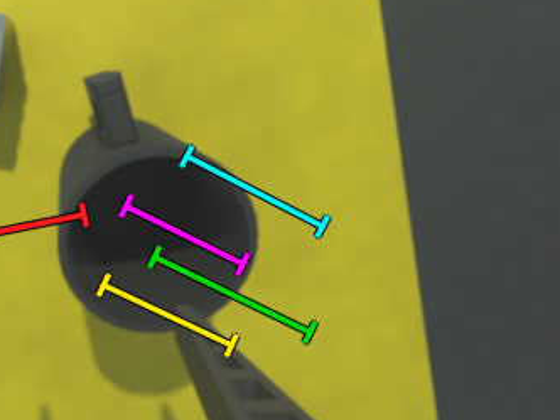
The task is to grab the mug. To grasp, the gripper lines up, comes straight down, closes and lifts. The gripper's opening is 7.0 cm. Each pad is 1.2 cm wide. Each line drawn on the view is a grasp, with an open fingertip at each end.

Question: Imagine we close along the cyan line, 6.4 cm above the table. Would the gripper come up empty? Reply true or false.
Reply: true
